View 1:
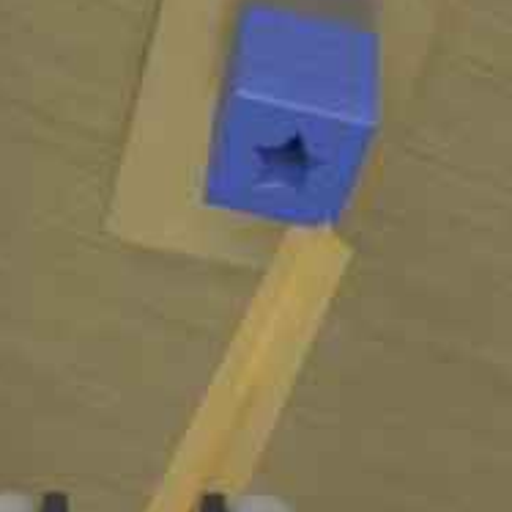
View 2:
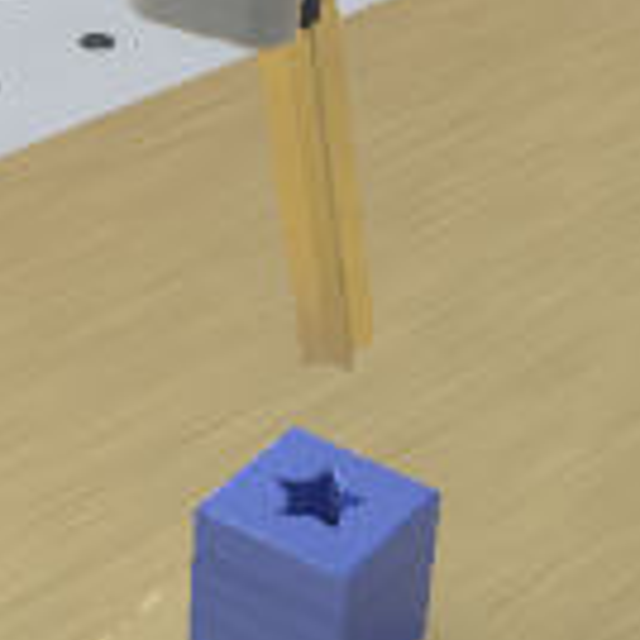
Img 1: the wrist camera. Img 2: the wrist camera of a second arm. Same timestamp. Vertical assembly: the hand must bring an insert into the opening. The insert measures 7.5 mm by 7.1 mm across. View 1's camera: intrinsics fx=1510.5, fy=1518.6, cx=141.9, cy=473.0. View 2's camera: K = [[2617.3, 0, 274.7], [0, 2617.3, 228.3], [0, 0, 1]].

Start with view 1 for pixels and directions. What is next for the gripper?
Tilt the insert's tail end 15° right and 4° farther from the camera, pivoting on its tip. Shift the insert 4.2 mm left and 1.0 mm farther from the camera. Then guide it straight in.
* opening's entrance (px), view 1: [287, 166]
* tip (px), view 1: [319, 244]
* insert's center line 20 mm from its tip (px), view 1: [266, 355]
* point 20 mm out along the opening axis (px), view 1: [280, 280]
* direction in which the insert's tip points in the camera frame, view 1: [0.35, -0.68, 0.65]
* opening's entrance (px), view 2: [319, 497]
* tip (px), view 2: [334, 346]
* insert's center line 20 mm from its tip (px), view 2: [314, 195]
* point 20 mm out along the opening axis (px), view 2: [333, 326]
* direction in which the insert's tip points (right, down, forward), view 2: [0.10, 0.71, 0.70]
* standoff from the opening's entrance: 14.9 mm
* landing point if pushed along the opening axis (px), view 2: [324, 470]
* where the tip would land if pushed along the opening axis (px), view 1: [322, 161]
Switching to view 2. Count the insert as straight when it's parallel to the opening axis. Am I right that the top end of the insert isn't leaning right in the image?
Yes
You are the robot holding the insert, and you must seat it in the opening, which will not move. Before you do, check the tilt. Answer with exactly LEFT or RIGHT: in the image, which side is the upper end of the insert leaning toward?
LEFT
